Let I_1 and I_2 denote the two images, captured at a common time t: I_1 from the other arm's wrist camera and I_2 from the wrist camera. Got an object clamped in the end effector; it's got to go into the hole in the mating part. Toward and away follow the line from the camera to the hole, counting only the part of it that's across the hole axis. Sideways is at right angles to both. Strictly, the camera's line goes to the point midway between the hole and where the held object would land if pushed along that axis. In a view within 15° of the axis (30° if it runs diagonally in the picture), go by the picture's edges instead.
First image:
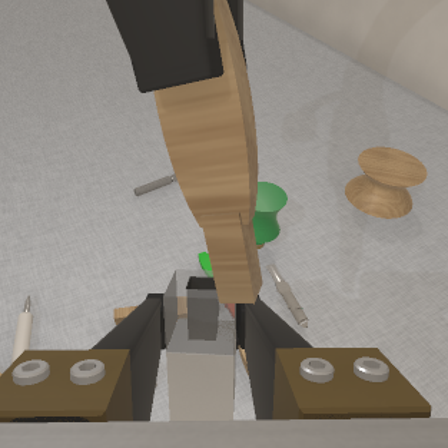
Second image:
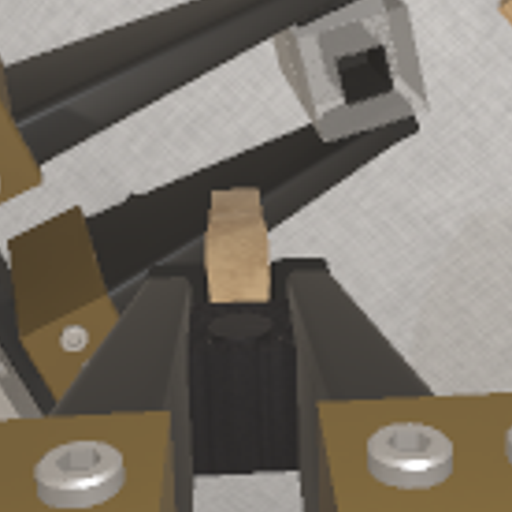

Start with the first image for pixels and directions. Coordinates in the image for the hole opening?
(202, 283)
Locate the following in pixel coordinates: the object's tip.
(241, 294)
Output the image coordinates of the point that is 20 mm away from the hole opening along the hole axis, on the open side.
(201, 223)
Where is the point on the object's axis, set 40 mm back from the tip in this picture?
(207, 118)
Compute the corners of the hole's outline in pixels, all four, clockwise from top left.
(190, 276), (218, 277), (215, 289), (186, 288)
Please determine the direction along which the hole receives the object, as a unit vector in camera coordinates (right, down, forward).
[0.01, 0.94, 0.34]
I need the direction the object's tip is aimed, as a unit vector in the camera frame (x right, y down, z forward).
[0.19, 0.90, 0.39]
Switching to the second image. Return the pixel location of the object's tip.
(235, 211)
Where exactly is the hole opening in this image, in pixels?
(365, 75)
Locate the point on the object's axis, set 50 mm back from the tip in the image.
(240, 319)
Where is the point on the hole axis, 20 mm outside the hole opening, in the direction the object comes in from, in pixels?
(395, 111)
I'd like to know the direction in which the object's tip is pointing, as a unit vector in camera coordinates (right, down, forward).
[-0.06, -0.21, 0.97]
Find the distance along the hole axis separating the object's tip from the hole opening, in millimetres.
11.7 mm
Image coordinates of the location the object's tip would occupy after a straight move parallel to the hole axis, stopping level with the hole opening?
(227, 185)
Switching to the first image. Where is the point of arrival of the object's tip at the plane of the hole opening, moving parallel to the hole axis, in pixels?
(240, 337)
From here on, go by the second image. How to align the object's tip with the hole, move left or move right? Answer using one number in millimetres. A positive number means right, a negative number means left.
32.9
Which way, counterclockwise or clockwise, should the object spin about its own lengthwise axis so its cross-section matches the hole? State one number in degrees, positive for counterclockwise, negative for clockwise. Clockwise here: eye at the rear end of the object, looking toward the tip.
14
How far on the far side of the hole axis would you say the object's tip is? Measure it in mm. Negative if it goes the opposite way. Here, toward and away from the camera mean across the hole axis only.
6.1
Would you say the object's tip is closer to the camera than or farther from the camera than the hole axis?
Farther
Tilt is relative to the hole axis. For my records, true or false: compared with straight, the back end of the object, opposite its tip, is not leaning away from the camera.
True
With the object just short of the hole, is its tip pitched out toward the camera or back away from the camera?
Back away from the camera
